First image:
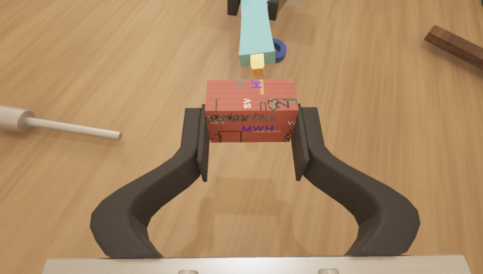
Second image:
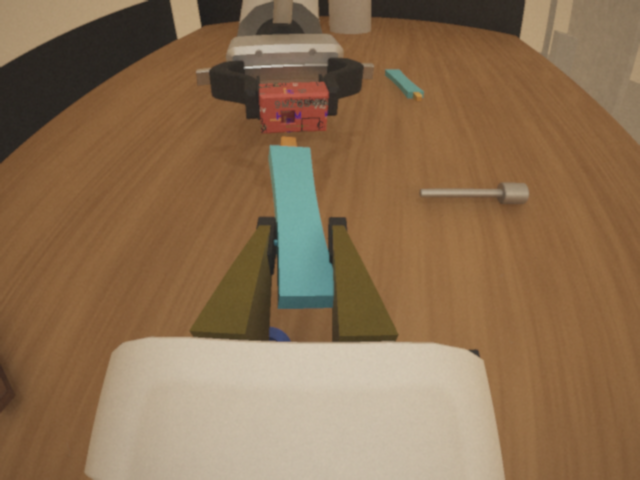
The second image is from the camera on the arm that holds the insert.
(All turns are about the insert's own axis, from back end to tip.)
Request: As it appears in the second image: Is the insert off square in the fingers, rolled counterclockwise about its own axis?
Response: No

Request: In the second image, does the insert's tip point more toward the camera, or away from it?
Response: Away

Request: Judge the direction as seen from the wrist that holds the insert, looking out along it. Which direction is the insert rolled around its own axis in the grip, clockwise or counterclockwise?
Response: Clockwise
